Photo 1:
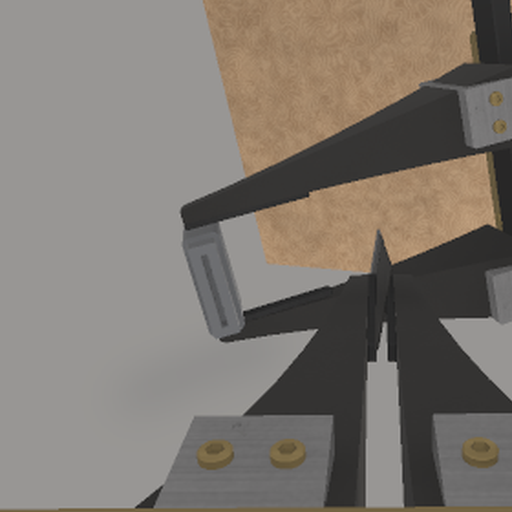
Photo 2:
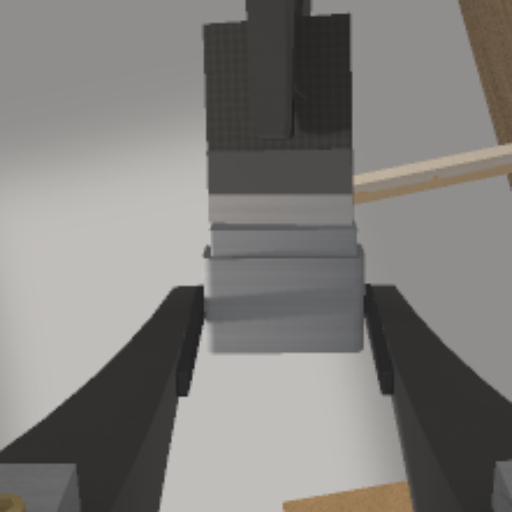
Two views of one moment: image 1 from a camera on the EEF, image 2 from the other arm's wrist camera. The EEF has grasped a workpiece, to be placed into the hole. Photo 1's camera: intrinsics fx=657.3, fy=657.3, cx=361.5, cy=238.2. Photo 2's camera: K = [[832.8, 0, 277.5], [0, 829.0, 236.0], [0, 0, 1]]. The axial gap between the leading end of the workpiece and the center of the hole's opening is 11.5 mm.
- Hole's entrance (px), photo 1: (214, 291)
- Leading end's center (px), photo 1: (372, 265)
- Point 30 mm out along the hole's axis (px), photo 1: (217, 338)
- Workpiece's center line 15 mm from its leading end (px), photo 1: (378, 288)
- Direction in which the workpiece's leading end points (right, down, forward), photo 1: [-0.09, -0.33, 0.94]
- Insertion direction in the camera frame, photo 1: [-0.23, -0.28, 0.93]
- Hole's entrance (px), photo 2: (283, 225)
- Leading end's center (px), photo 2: (279, 223)
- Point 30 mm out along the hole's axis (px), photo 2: (282, 63)
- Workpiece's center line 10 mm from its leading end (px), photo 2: (277, 150)
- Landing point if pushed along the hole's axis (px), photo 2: (280, 302)
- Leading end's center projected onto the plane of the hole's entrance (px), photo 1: (362, 253)

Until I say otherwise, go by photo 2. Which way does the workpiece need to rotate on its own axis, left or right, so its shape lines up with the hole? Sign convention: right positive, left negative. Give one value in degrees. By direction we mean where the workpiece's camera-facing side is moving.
+20.1

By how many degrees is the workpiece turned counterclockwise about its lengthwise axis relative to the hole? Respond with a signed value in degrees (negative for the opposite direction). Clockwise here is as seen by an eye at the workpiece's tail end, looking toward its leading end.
-20.1

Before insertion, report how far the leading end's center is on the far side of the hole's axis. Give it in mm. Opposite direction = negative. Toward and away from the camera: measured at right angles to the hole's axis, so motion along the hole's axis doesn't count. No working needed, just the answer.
-42.2

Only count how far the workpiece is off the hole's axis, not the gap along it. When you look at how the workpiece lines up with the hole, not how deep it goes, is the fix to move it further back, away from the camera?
Yes

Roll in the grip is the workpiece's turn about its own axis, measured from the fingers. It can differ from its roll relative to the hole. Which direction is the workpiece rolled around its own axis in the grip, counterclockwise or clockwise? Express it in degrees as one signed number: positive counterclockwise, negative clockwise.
-10.1

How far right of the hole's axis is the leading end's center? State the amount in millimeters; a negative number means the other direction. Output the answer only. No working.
-0.6

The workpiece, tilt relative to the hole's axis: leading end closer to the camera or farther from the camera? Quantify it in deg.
8.7° closer

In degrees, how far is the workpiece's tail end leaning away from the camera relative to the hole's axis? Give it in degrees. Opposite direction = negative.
+8.7

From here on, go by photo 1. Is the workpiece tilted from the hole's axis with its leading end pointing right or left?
Right
